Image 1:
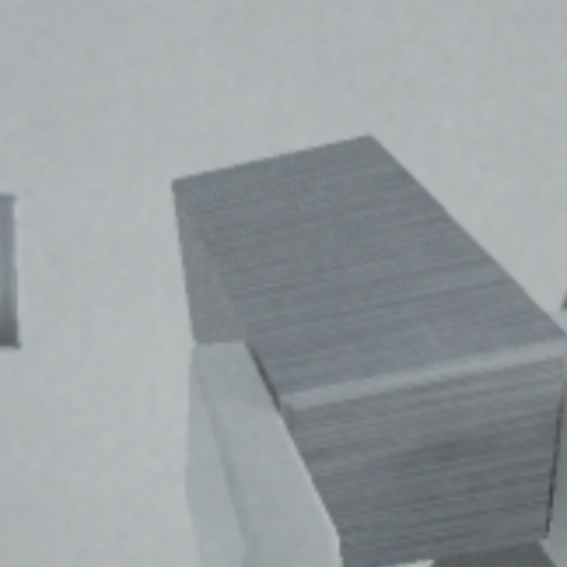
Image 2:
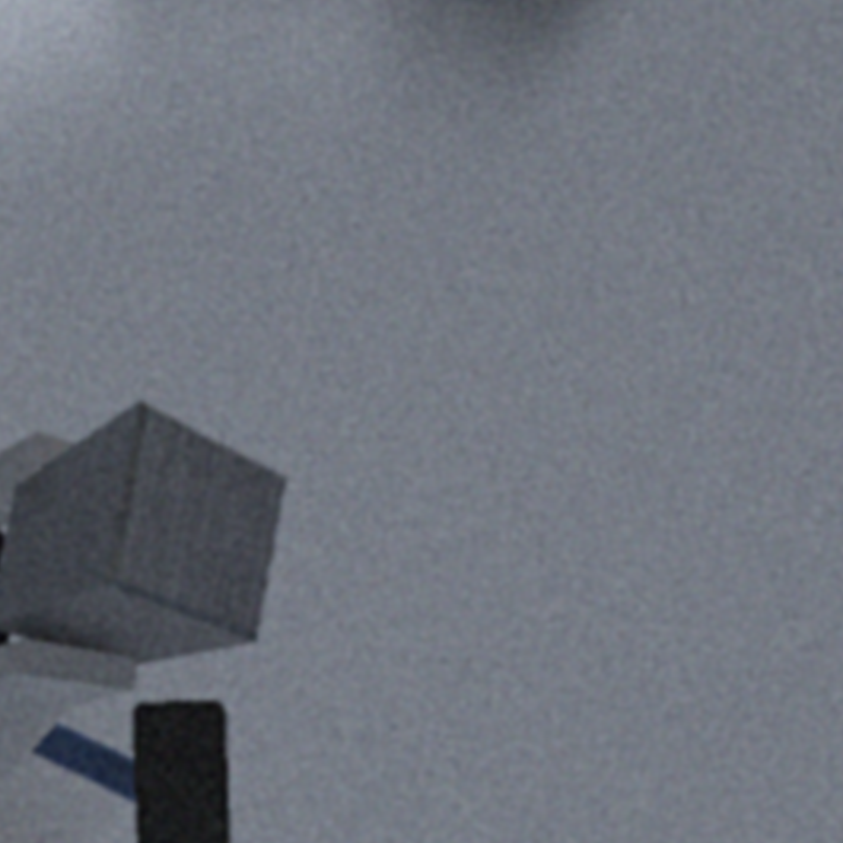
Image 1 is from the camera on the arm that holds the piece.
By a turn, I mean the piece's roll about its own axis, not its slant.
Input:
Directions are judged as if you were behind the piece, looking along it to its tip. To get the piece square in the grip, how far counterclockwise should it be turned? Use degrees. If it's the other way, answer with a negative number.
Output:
-8
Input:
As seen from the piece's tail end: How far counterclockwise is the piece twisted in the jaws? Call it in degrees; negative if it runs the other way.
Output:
8
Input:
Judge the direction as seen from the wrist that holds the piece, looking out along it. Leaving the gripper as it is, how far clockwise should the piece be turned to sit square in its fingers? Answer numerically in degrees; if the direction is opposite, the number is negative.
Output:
8
